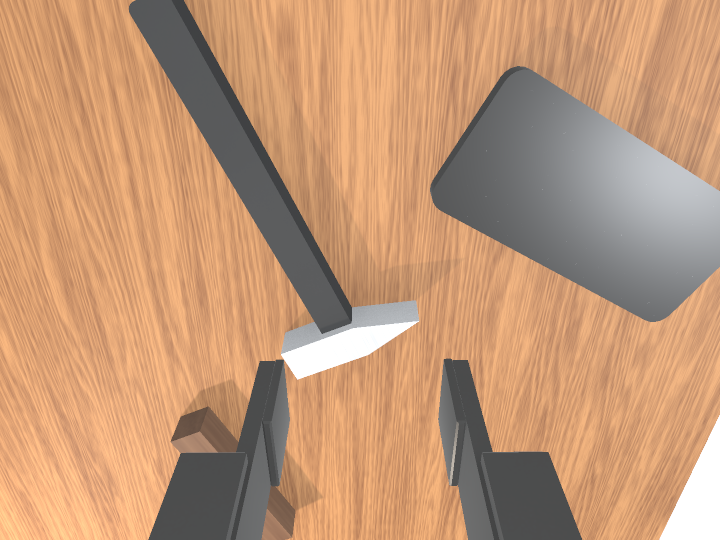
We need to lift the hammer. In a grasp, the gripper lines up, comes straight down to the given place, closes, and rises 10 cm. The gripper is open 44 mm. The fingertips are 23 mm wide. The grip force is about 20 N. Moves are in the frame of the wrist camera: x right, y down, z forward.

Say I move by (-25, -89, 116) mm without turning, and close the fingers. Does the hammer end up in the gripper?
No

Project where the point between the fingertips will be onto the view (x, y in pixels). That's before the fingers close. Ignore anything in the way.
(312, 162)

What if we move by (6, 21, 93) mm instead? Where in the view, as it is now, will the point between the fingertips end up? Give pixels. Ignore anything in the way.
(374, 388)

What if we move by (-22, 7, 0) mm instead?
(288, 414)
